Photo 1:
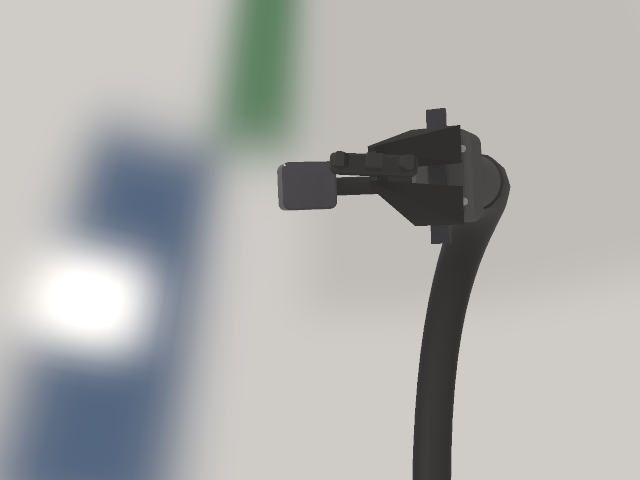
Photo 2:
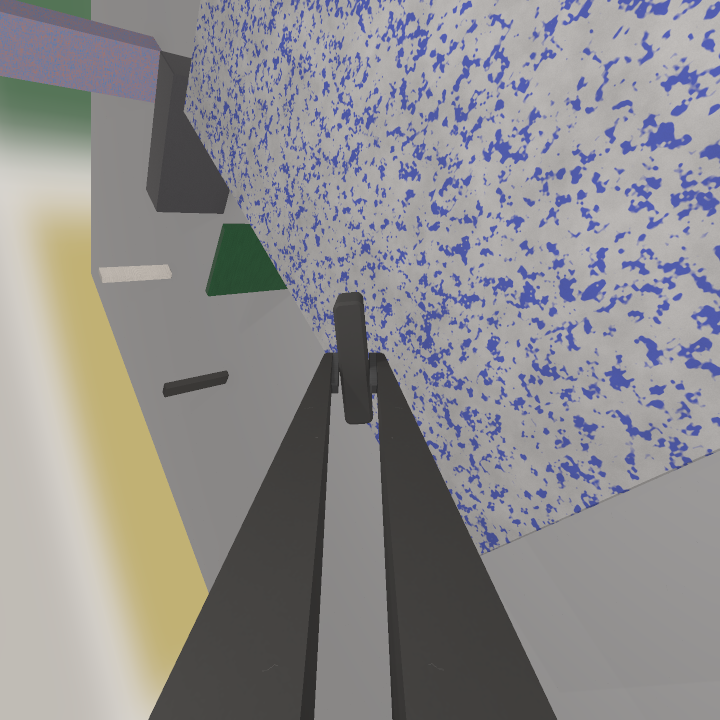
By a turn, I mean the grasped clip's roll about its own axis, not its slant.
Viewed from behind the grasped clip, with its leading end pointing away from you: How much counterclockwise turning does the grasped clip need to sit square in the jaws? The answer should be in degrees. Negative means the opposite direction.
-6
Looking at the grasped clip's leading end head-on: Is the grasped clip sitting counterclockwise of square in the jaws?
no
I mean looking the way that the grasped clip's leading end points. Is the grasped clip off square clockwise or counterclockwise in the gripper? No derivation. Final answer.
counterclockwise
